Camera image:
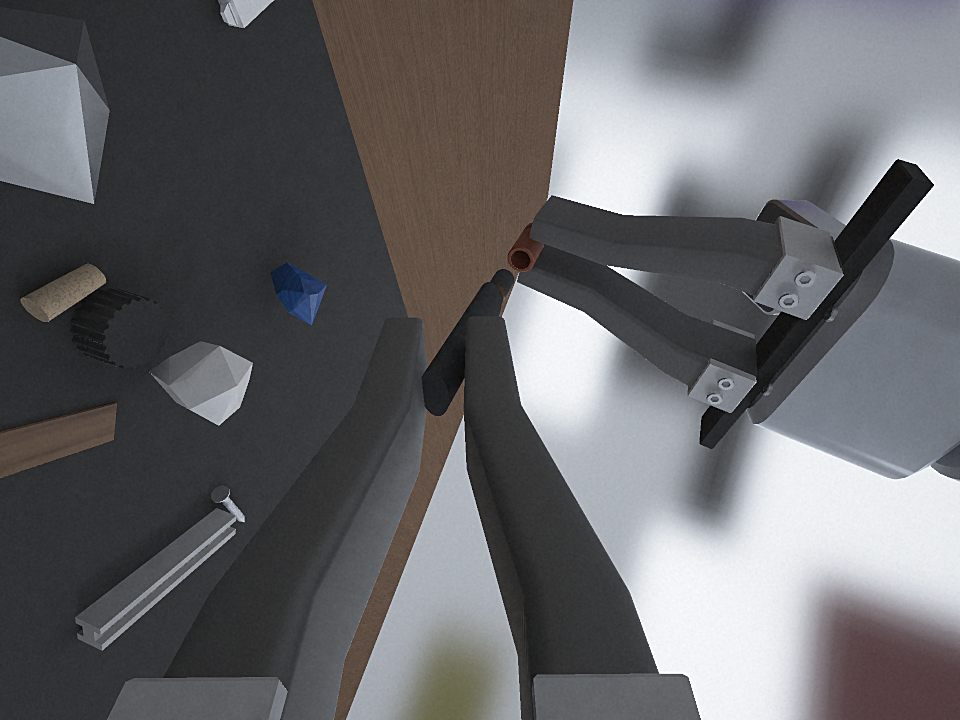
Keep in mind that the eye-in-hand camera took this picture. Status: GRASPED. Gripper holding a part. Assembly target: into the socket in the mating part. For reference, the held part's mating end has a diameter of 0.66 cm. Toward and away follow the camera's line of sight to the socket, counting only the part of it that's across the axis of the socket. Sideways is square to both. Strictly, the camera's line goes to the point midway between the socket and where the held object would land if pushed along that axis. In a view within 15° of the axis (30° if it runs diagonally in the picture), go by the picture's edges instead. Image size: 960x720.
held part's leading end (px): (504, 277)
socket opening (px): (520, 259)
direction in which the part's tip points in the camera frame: [0.31, -0.58, 0.75]
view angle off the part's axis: 32°
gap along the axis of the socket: 19.3 mm

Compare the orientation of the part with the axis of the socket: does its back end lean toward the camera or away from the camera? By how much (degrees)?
toward, 2°

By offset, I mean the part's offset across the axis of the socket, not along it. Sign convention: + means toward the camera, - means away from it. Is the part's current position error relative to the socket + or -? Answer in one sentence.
The error is +.

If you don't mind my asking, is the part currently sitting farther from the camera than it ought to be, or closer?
closer

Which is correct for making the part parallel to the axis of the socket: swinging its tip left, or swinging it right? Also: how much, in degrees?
0°
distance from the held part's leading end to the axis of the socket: 3.1 mm
